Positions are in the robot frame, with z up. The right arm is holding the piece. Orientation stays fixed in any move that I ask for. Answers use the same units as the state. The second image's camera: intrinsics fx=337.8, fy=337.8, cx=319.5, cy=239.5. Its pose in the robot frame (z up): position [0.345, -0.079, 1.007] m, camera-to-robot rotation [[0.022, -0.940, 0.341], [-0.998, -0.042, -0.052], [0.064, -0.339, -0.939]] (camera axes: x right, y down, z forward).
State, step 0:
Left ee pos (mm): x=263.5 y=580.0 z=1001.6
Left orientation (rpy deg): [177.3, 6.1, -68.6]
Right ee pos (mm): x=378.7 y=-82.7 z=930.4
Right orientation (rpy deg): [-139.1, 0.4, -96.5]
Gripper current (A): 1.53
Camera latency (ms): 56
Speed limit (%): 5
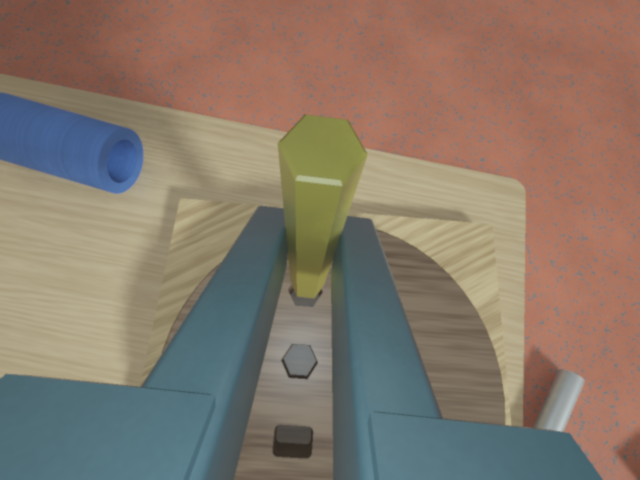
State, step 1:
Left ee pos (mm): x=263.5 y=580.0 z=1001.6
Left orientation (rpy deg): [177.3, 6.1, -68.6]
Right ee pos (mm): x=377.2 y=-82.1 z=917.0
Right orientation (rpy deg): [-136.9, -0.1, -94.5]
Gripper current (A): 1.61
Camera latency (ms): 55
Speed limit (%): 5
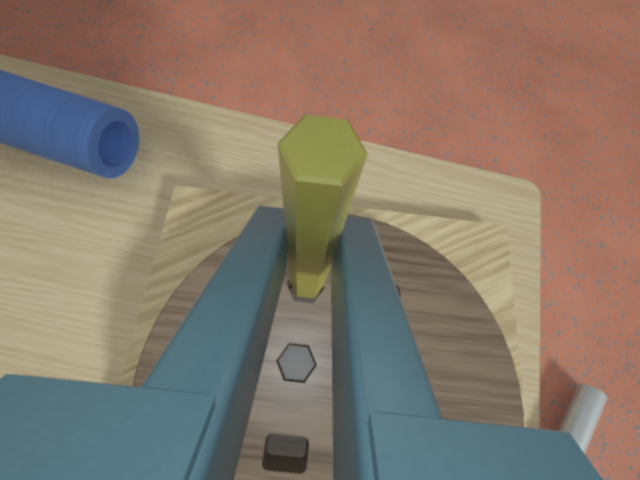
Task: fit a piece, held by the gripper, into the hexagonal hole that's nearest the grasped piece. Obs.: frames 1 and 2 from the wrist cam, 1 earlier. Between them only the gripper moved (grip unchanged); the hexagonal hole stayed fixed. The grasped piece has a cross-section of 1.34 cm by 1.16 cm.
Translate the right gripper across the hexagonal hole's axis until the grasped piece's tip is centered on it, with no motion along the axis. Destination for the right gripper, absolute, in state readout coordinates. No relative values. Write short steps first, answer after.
Now at x=377.2 y=-82.1 z=917.0
Move by x=-0.5 y=0.6 z=0.0
x: 377.2 - 0.5 = 376.7
y: -82.1 + 0.6 = -81.5
z: 917.0 + 0.0 = 917.0
So: x=376.7 y=-81.5 z=917.0

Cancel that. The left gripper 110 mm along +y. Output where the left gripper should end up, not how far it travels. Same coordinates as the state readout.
x=263.5 y=690.0 z=1001.6
